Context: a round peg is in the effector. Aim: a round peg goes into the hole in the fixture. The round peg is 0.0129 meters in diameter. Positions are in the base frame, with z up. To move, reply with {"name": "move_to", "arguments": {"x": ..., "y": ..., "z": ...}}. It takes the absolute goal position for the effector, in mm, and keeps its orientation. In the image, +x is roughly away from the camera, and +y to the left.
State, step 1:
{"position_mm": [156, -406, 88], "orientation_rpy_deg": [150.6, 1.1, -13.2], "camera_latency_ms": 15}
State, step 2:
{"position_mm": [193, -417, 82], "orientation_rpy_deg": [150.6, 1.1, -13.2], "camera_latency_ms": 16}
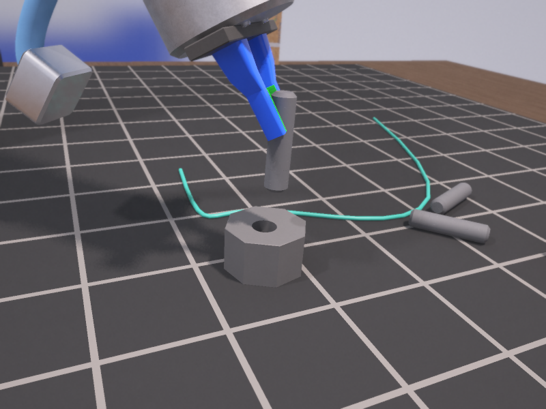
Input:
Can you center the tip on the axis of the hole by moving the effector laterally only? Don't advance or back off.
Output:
{"name": "move_to", "arguments": {"x": 194, "y": -412, "z": 82}}
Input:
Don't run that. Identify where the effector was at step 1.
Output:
[156, -406, 88]
